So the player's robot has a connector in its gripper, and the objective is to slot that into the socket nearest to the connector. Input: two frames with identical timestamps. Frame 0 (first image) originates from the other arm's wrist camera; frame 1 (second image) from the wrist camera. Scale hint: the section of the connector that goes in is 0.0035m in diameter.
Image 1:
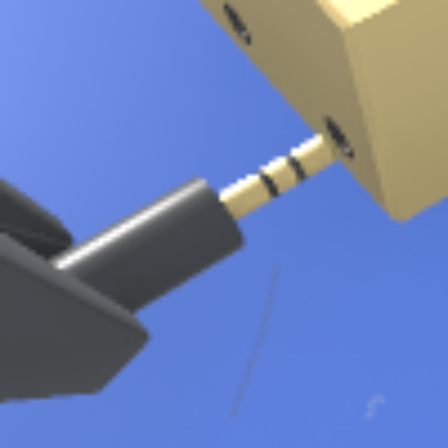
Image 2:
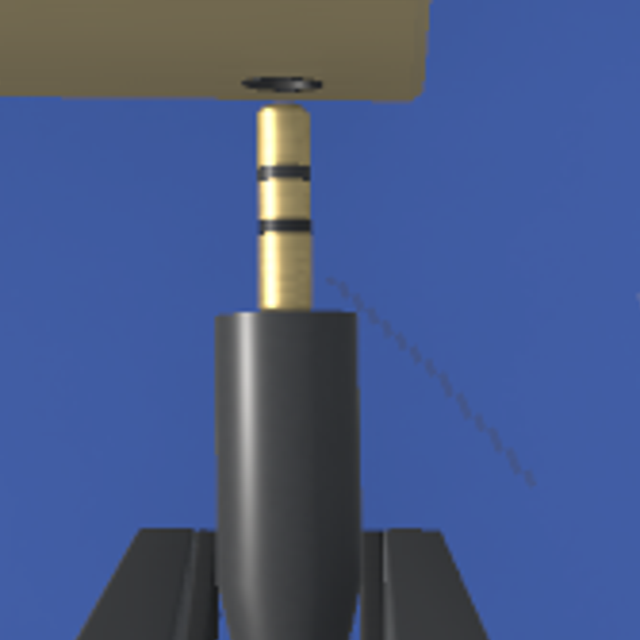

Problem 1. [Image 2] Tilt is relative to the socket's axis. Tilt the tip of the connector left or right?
Right

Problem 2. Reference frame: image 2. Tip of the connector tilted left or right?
Left

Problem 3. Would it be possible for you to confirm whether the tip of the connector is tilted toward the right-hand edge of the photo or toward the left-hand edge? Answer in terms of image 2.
It is tilted toward the left-hand edge.
